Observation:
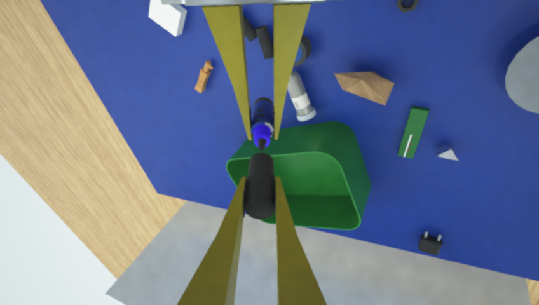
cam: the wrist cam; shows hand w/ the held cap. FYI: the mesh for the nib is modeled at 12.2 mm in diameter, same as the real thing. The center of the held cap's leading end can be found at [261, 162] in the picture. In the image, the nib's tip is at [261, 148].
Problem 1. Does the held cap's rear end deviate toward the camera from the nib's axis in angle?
Yes
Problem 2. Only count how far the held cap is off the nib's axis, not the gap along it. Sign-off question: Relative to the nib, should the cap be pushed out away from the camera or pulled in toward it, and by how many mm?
In toward the camera, 2.6 mm
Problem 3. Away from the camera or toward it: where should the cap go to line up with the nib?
Toward it
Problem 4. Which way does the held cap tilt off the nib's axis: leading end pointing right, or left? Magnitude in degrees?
0°
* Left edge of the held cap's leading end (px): [249, 162]
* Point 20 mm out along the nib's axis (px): [260, 167]
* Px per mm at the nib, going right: 1.5
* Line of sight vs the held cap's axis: 37°
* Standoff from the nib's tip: 11.8 mm
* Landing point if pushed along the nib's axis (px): [261, 151]
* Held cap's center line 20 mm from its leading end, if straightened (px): [260, 184]
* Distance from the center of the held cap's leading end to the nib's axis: 2.6 mm
